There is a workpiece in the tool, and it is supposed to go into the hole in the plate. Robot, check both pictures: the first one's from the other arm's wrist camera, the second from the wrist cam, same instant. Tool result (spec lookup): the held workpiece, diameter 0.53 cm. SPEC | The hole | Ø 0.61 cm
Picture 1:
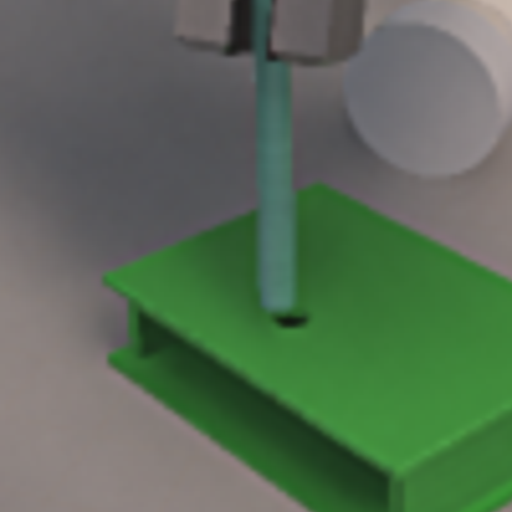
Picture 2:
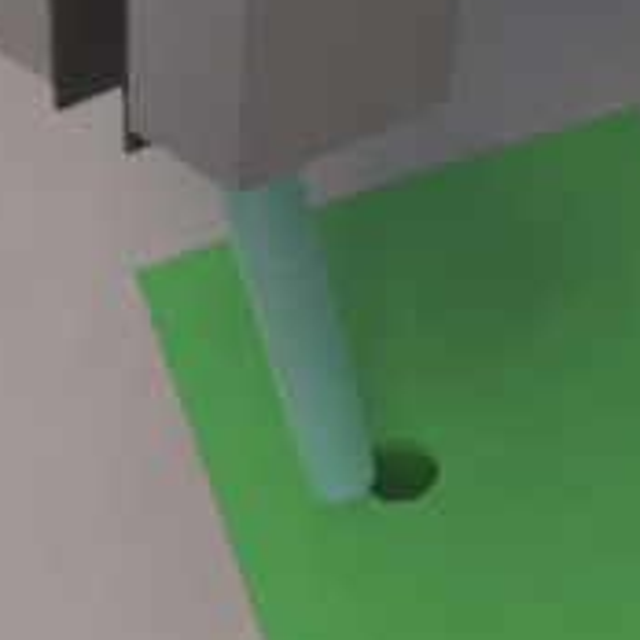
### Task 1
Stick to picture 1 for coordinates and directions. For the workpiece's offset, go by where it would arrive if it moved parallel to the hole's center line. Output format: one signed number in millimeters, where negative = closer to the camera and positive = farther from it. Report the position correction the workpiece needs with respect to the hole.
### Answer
5.2

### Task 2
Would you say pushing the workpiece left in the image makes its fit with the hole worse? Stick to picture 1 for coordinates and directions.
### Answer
Yes
